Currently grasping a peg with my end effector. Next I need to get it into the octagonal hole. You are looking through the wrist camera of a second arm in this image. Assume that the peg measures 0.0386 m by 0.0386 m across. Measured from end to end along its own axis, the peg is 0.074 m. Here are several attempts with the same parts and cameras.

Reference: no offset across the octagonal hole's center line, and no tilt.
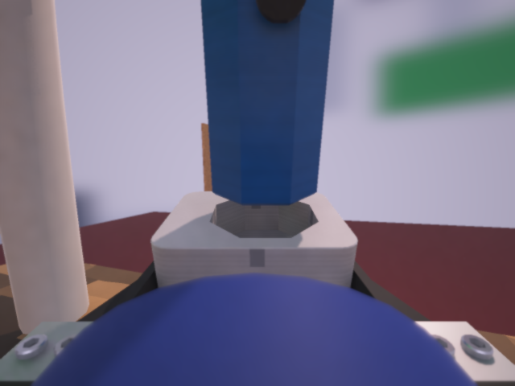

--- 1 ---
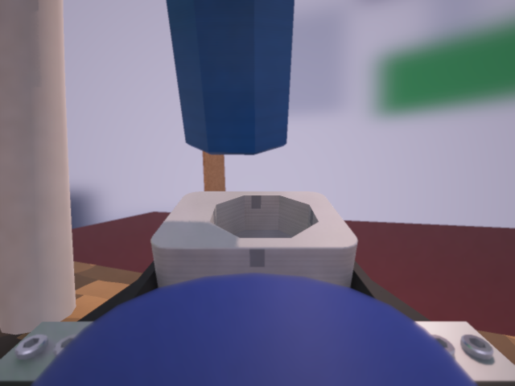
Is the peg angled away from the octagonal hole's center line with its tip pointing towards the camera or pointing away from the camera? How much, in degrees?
away, 8°
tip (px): (238, 140)
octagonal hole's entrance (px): (263, 212)
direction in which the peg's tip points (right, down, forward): [0.01, 0.89, 0.46]

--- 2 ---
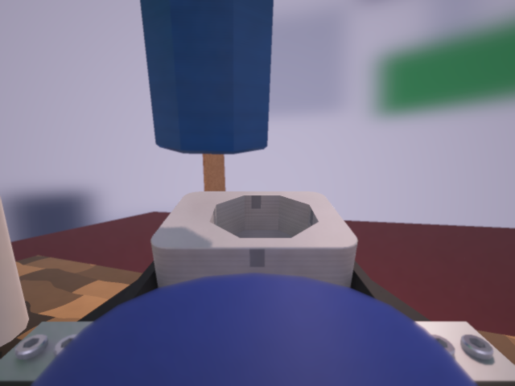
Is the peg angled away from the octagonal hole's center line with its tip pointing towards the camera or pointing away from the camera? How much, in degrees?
0°
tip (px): (214, 145)
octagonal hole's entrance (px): (263, 212)
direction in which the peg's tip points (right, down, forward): [-0.02, 0.94, 0.34]

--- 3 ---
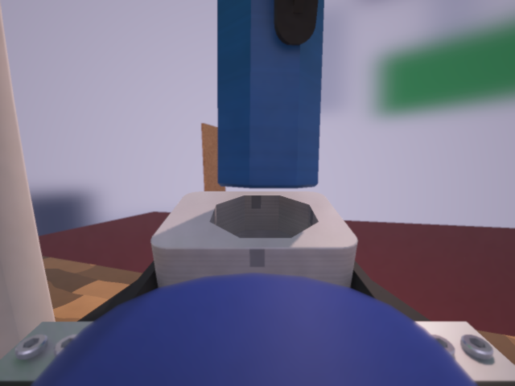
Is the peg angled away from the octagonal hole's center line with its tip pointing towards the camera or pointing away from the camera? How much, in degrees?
towards, 15°
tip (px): (265, 185)
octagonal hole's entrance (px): (263, 212)
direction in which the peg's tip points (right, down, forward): [-0.01, 1.00, 0.09]

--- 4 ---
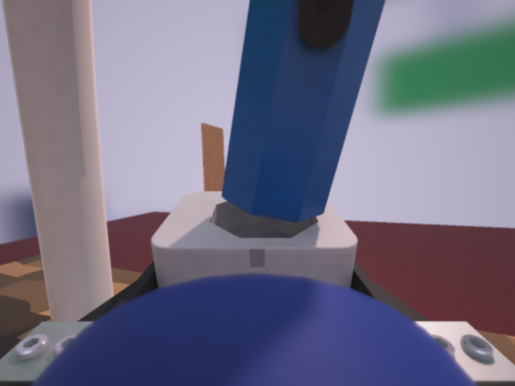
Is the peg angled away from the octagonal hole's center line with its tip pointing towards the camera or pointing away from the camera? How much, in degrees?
towards, 2°
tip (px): (271, 200)
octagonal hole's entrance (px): (263, 212)
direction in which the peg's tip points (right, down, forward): [-0.18, 0.93, 0.31]

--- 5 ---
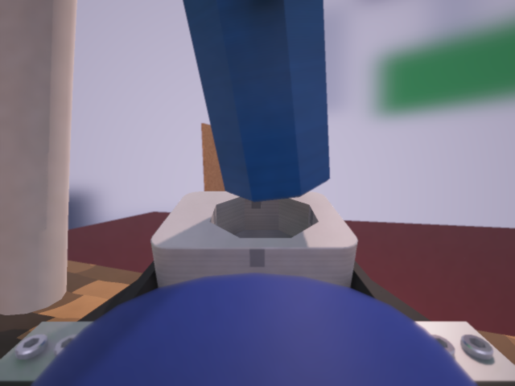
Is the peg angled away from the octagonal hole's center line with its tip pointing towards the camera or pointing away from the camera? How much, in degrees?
away, 4°
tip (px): (276, 180)
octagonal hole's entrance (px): (263, 212)
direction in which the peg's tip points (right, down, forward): [0.16, 0.91, 0.40]

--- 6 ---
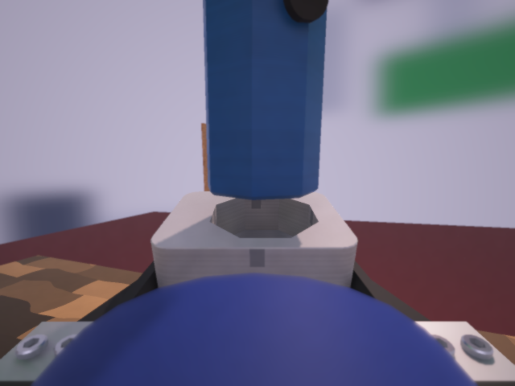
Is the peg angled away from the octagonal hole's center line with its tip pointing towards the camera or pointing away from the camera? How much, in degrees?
towards, 10°
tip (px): (261, 190)
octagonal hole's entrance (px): (263, 212)
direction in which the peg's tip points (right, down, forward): [0.00, 0.99, 0.17]

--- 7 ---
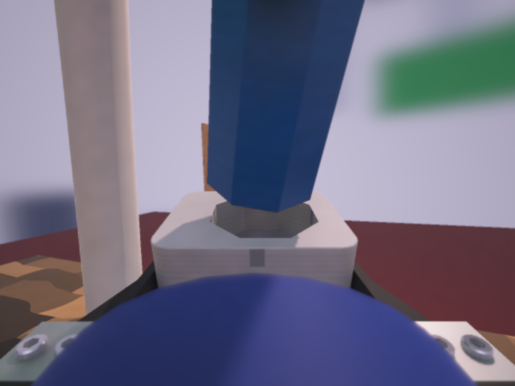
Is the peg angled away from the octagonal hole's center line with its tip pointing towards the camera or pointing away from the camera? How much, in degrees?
away, 10°
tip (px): (259, 184)
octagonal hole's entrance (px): (263, 212)
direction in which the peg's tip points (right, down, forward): [-0.12, 0.86, 0.50]
